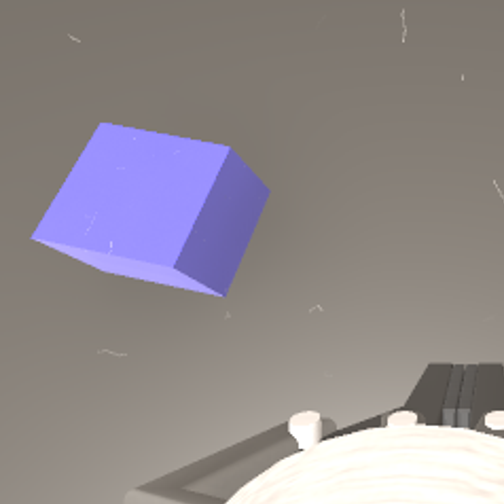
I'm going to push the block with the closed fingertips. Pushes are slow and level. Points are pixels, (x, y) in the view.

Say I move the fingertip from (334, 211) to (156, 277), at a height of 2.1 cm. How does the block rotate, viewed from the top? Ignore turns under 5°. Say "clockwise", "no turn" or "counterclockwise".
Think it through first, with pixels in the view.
In the view, it goes mostly left.
The center of mass is at (164, 211). Projected to the push's height, it's at (155, 205).
The push's line passes below the center of mass.
Pushing left, below the center of mass, turns it clockwise.
Answer: clockwise
